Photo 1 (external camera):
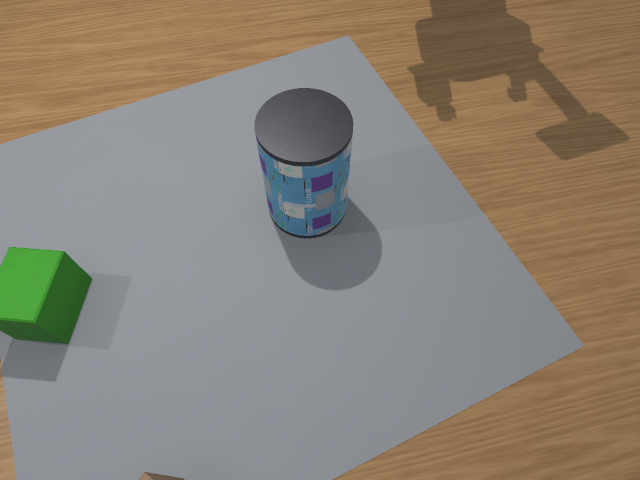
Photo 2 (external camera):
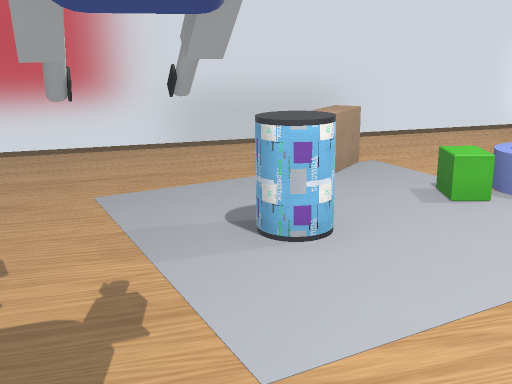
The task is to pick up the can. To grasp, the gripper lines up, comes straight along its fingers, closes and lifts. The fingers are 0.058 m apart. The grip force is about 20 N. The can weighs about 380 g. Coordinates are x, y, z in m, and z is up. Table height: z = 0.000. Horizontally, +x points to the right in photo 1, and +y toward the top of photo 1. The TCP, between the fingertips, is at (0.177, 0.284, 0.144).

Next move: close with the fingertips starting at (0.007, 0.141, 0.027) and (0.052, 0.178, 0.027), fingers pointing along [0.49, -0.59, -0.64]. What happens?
A finger catches its edge, and pushes it aside.
